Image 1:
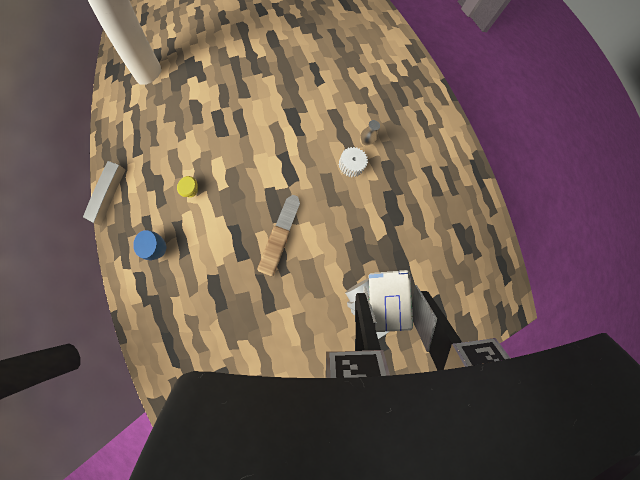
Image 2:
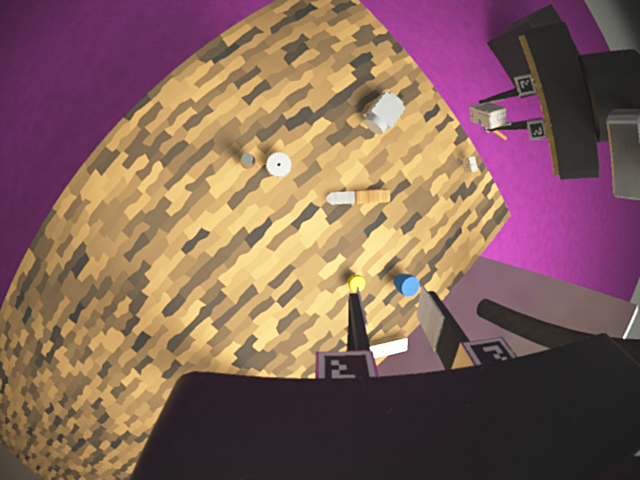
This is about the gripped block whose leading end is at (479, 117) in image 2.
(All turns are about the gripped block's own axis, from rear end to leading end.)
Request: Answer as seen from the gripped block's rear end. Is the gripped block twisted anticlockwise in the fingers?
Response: Yes
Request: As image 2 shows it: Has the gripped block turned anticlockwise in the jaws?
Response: No
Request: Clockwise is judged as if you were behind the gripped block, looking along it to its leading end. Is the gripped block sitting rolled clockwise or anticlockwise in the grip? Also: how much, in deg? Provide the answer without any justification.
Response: 19° anticlockwise
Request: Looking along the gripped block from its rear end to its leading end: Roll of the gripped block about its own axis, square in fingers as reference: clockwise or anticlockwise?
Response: Anticlockwise
